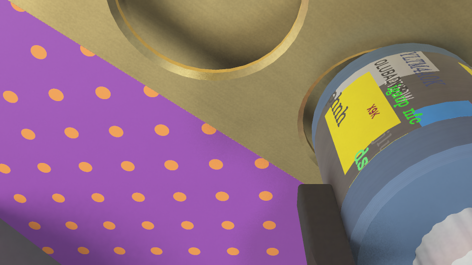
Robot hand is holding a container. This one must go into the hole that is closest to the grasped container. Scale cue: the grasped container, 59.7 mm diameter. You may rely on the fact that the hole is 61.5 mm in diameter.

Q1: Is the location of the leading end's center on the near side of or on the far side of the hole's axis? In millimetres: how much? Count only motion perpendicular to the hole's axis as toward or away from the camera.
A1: Near side, 5.0 mm
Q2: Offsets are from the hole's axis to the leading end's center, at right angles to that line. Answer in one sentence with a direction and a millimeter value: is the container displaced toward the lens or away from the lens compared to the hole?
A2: It is displaced 5.0 mm toward the lens.
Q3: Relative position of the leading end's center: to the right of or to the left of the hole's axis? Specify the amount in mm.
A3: Right, 3.1 mm
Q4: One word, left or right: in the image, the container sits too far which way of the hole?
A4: right
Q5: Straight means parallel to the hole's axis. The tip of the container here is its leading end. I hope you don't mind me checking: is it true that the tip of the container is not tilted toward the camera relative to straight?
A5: Yes
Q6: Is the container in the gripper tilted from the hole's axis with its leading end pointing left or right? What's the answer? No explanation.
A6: Left
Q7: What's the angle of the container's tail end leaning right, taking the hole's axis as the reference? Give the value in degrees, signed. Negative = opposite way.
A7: 9
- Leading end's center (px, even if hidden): (396, 123)
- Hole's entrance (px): (387, 124)
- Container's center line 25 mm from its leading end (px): (418, 160)
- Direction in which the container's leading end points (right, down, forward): [0.00, -0.46, 0.89]
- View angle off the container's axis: 31 degrees
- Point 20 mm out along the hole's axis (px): (394, 161)
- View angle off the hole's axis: 39 degrees
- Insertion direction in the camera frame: [0.10, -0.64, 0.76]
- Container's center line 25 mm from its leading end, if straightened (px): (407, 173)
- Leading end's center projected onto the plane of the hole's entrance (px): (394, 112)
